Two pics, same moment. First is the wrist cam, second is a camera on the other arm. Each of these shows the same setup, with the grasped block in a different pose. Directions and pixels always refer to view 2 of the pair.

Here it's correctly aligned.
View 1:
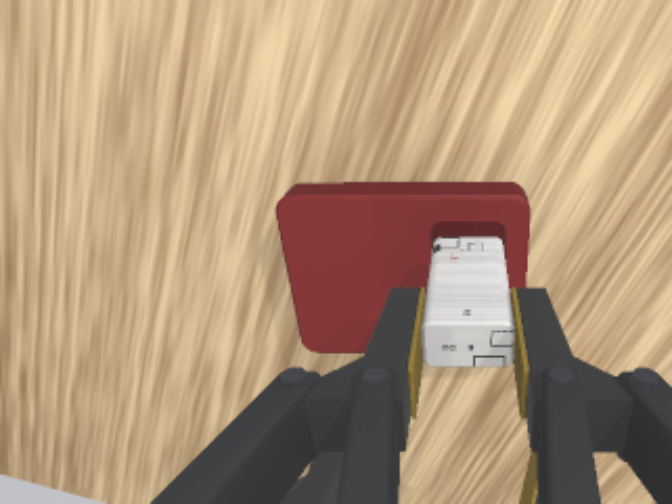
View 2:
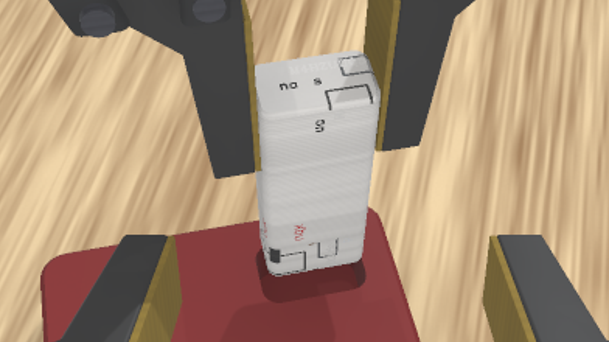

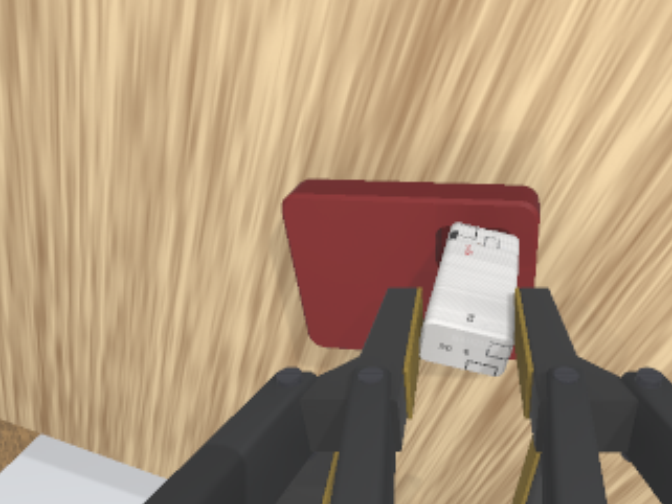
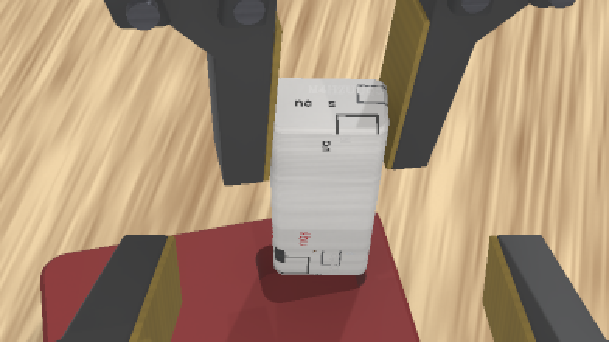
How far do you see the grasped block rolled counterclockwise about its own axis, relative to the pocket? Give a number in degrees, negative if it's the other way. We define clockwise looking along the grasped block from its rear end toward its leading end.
-12.4
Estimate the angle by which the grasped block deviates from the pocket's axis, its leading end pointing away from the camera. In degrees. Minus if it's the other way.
+1.7
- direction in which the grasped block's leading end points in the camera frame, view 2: [-0.03, 0.49, 0.87]

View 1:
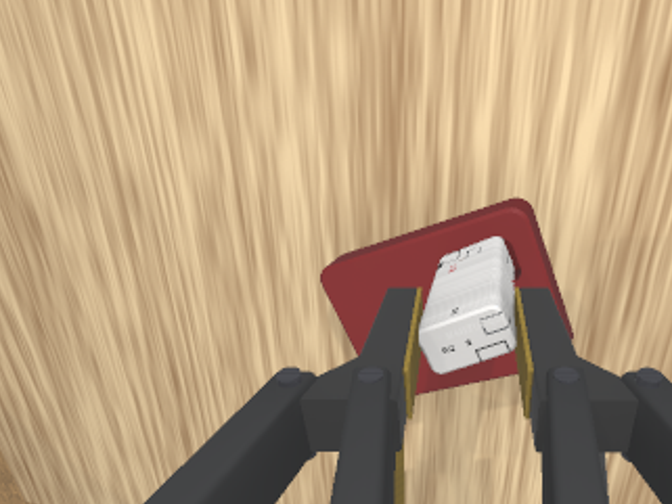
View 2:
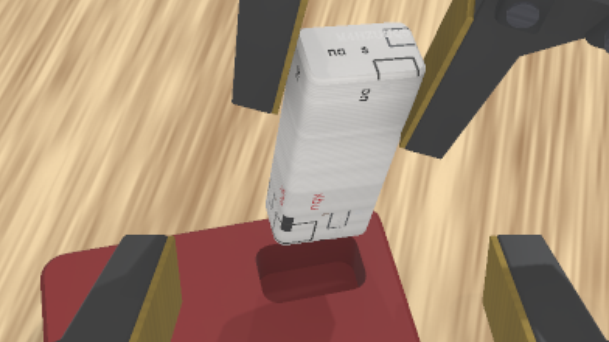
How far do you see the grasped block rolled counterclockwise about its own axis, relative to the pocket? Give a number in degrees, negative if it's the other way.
+2.0
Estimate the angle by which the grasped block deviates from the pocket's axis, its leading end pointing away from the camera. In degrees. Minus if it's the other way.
+1.0
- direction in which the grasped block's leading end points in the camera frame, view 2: [-0.15, 0.49, 0.86]
